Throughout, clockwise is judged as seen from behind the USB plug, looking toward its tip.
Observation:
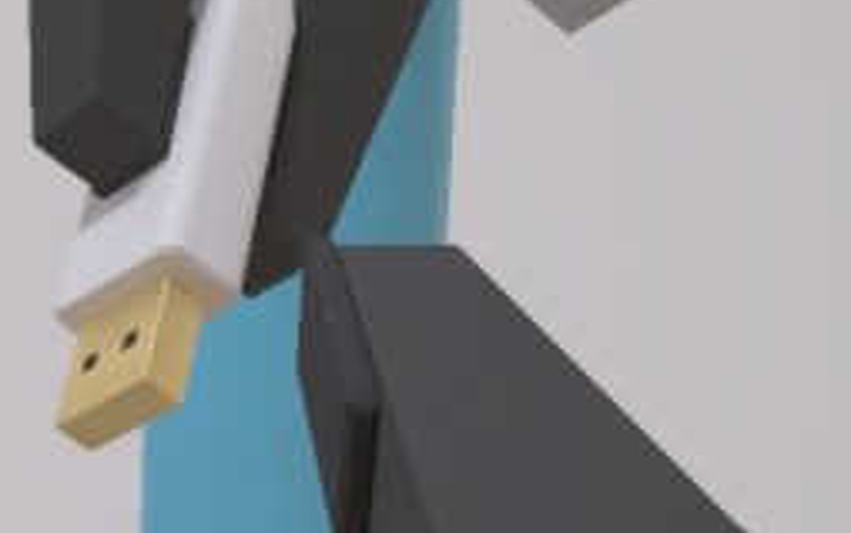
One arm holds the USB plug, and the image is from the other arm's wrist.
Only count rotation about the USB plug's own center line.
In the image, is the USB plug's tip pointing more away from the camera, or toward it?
Toward
